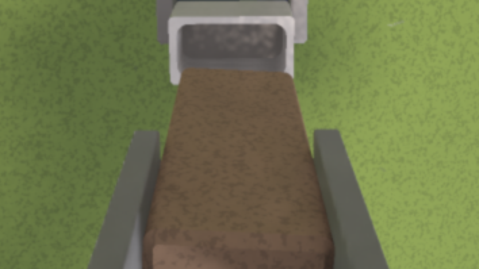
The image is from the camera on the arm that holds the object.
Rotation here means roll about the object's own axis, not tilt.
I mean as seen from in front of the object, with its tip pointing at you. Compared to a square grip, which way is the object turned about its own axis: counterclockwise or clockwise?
Counterclockwise
